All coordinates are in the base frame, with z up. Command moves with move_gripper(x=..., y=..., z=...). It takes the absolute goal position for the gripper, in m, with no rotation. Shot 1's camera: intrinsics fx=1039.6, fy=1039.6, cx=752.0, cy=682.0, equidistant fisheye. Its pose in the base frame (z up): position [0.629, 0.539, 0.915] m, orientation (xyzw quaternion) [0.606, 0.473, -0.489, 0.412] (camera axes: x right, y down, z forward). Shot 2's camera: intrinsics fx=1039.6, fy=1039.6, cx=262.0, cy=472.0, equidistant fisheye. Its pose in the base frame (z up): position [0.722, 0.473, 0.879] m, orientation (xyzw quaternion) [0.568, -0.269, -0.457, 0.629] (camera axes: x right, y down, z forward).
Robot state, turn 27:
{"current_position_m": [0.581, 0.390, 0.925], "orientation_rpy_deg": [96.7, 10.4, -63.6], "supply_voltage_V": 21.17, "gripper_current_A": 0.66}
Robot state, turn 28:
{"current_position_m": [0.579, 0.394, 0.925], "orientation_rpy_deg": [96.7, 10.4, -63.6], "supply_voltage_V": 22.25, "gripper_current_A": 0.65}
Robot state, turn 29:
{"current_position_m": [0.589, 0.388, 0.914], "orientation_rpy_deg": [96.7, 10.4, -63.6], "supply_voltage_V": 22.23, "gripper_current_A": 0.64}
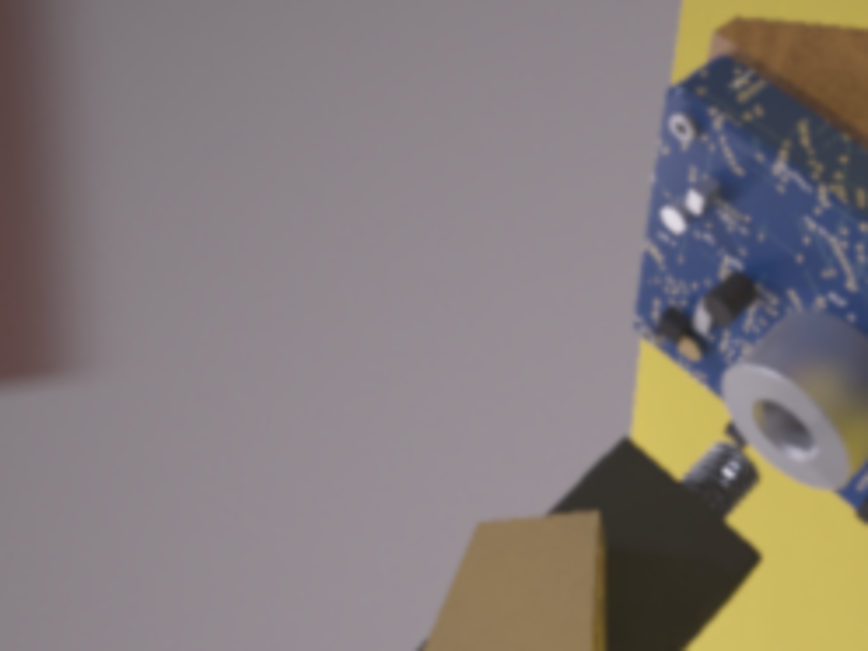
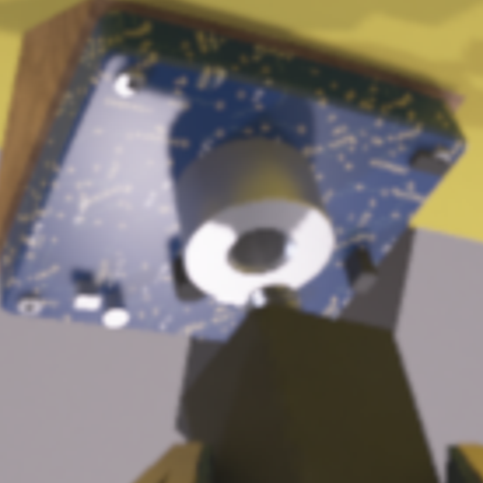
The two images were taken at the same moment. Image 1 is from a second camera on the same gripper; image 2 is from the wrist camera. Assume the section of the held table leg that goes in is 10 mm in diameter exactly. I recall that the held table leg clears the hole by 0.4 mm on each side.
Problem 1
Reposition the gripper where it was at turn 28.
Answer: move_gripper(x=0.579, y=0.394, z=0.925)

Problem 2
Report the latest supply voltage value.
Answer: 22.23 V
